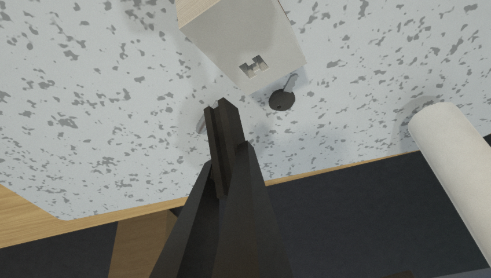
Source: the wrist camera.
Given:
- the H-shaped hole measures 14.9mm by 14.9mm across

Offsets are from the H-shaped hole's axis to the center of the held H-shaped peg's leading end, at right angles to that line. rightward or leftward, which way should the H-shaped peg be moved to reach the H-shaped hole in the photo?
rightward

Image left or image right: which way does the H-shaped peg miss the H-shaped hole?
Image left

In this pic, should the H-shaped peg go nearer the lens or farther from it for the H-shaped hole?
Farther
